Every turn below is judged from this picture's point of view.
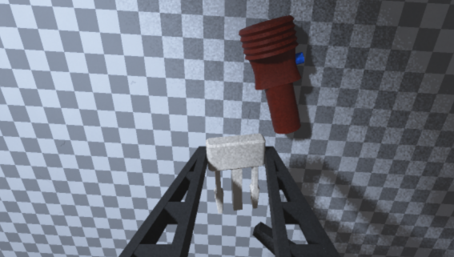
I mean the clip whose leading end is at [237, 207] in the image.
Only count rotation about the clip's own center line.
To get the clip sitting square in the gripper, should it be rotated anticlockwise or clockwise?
Clockwise

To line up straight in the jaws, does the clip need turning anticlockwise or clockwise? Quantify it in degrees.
Clockwise, 11°
